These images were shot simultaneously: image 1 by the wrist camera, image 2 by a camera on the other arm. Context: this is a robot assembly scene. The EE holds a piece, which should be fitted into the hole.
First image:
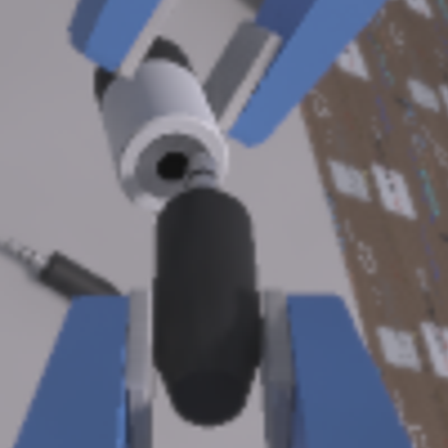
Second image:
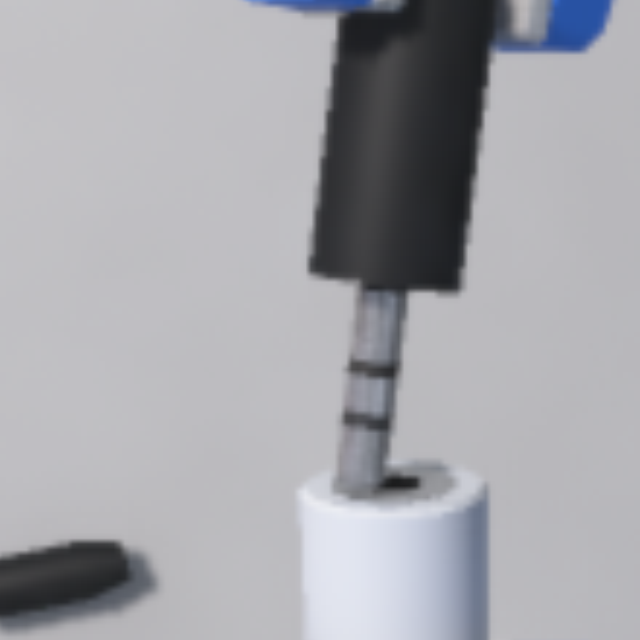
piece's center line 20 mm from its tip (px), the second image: (395, 194)
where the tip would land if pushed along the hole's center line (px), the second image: (359, 494)
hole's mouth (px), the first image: (173, 166)

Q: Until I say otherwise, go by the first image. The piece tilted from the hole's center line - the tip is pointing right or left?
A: right

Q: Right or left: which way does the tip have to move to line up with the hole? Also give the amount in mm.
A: left, 3.2 mm

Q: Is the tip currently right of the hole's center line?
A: yes
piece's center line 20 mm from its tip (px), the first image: (204, 261)
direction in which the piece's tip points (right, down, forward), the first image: [-0.01, -0.57, 0.82]

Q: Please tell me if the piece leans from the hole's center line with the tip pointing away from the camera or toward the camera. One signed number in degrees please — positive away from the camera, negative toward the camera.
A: 3
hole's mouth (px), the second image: (393, 484)
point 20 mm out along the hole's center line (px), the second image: (386, 199)
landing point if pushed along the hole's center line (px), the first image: (200, 161)
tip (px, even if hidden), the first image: (202, 163)
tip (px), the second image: (359, 485)
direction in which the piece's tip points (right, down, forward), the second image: [-0.12, 0.96, 0.24]
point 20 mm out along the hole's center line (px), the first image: (207, 263)

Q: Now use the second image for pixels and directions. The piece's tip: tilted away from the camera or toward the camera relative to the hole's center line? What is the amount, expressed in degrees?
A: toward, 6°

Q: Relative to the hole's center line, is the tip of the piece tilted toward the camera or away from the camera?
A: toward
